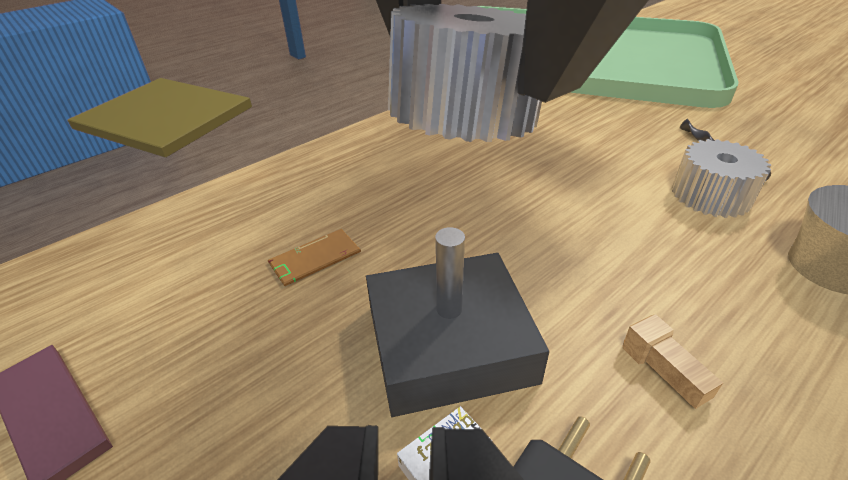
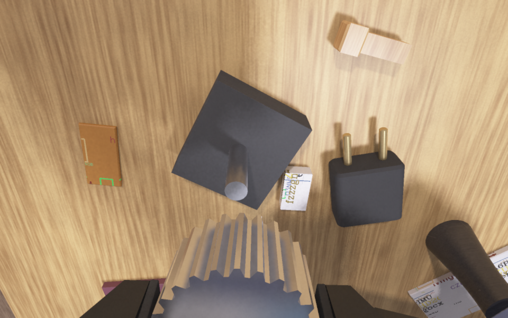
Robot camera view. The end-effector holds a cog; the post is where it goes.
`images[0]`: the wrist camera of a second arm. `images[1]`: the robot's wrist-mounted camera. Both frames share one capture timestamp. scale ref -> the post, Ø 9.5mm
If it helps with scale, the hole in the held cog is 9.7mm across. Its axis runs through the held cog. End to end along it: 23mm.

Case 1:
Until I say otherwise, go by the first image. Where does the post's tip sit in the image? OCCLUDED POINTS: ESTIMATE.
(450, 236)
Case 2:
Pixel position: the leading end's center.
(462, 113)
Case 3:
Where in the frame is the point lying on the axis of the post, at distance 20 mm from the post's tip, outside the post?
(450, 185)
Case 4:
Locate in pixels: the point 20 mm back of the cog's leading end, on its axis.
(472, 32)
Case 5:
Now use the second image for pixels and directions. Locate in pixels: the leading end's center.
(240, 271)
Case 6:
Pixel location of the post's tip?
(236, 191)
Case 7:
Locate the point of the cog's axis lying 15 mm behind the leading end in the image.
(237, 311)
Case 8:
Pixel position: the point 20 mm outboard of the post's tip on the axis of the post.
(234, 222)
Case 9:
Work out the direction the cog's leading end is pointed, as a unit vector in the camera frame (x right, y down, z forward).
[0.02, -0.34, 0.94]
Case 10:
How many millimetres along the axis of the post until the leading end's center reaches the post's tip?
43.4 mm
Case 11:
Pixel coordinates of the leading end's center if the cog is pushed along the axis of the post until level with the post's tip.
(242, 188)
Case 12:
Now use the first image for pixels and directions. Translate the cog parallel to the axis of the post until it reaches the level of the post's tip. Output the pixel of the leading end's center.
(459, 238)
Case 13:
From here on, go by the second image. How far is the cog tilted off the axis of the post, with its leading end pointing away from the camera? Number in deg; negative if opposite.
9
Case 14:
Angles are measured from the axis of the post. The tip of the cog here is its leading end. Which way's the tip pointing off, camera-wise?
Away from the camera.
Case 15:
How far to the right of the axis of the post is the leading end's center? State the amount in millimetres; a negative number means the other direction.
2.7
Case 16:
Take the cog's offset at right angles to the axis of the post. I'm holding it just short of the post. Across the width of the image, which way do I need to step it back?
To the left.
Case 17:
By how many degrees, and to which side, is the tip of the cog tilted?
2° to the right
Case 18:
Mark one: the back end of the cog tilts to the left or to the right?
left
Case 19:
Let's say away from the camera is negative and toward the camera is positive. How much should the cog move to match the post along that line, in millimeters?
-1.4 mm
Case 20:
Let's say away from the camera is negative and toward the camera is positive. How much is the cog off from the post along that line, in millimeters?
+1.4 mm
